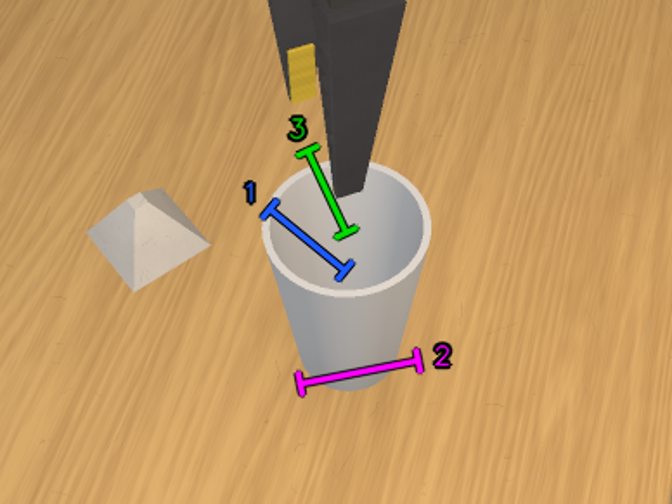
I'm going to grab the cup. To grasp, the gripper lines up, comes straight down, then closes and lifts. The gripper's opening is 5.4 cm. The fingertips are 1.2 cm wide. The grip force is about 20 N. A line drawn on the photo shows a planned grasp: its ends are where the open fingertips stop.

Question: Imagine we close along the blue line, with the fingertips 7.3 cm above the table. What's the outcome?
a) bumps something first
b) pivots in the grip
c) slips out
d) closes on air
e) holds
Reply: e
